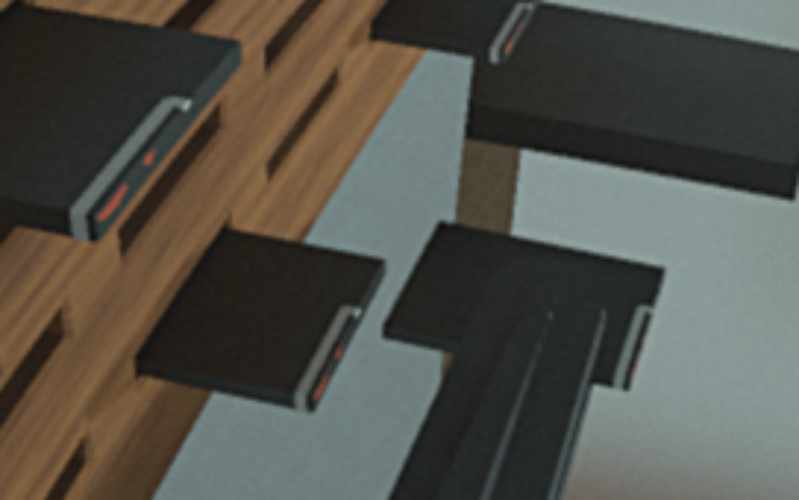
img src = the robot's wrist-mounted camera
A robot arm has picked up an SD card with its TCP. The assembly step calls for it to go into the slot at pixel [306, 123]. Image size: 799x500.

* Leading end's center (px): (410, 276)
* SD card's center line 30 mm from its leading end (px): (633, 323)
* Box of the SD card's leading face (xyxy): [381, 219, 438, 338]
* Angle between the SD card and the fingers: 89 deg
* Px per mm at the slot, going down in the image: 8.1
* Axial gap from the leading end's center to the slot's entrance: 14.9 mm
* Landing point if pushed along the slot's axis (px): (304, 255)
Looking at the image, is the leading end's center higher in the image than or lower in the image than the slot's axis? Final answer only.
Lower
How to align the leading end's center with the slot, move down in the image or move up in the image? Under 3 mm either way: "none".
Up
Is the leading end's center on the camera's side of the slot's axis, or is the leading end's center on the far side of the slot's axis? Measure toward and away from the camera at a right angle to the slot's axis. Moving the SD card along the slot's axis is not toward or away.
Far side
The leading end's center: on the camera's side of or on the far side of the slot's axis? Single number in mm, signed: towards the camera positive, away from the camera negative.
-9.9
